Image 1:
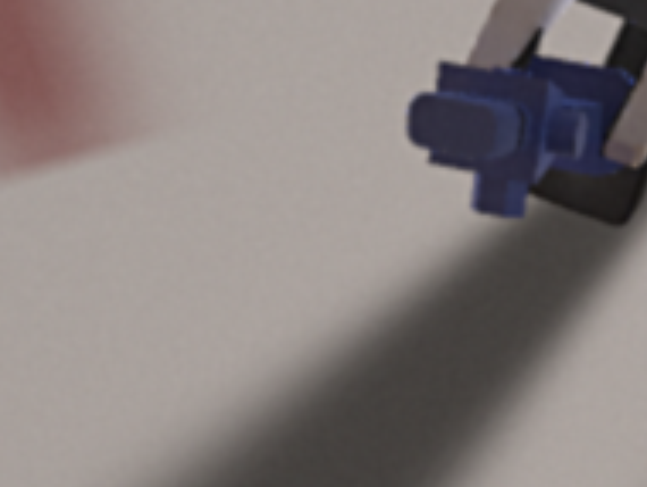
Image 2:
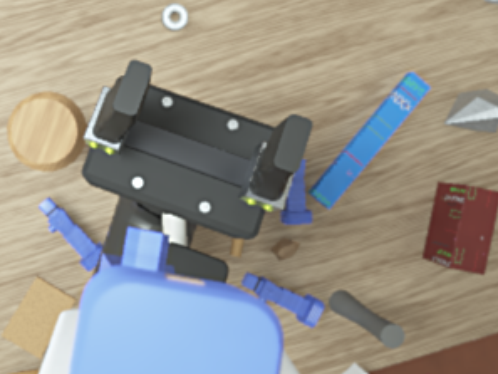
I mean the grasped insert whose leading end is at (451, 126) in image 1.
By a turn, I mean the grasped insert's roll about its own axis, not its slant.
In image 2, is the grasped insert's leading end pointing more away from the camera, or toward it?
Away
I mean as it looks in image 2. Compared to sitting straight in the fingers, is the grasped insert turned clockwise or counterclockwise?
Clockwise
